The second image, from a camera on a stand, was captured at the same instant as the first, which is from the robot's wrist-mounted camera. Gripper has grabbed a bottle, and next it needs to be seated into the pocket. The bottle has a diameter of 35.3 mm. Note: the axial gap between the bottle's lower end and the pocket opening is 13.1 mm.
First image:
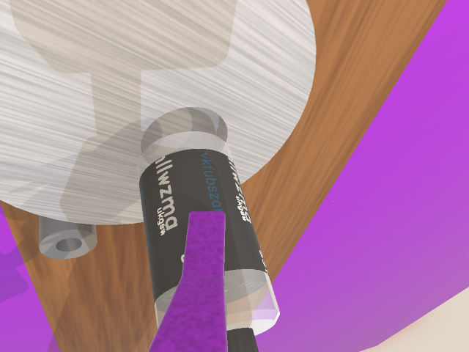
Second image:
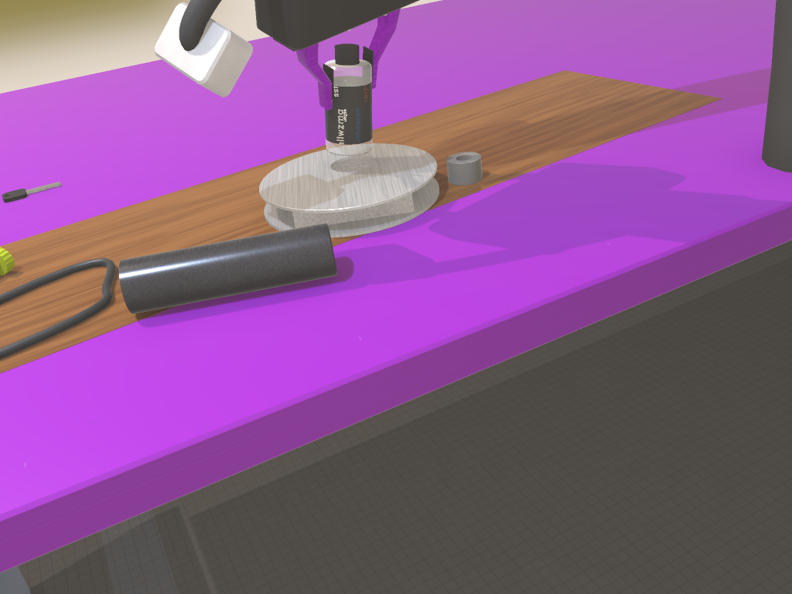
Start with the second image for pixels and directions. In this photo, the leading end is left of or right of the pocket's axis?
Left

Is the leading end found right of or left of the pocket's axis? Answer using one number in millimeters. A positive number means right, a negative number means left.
-2

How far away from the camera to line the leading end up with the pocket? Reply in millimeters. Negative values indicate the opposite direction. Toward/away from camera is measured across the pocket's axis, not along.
6

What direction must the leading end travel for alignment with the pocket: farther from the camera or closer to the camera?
Farther

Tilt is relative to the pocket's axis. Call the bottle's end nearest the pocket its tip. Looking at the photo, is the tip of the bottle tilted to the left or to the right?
To the left.

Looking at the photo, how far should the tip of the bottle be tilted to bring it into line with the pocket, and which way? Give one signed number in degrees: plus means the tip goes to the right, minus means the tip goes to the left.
7°
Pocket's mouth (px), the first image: (185, 142)
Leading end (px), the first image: (183, 158)
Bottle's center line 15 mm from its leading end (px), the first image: (191, 191)
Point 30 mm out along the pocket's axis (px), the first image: (205, 198)
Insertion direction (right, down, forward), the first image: [-0.32, -0.73, 0.60]
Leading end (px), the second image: (349, 150)
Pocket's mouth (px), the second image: (353, 163)
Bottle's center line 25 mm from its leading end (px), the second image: (348, 117)
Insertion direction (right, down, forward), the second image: [0.12, 0.86, 0.49]
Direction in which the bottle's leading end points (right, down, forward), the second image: [-0.01, 0.88, 0.48]
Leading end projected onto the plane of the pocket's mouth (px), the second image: (351, 166)
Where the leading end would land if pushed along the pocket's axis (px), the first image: (176, 135)

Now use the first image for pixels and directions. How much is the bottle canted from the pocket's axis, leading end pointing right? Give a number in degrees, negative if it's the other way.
5

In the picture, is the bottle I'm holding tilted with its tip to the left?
No
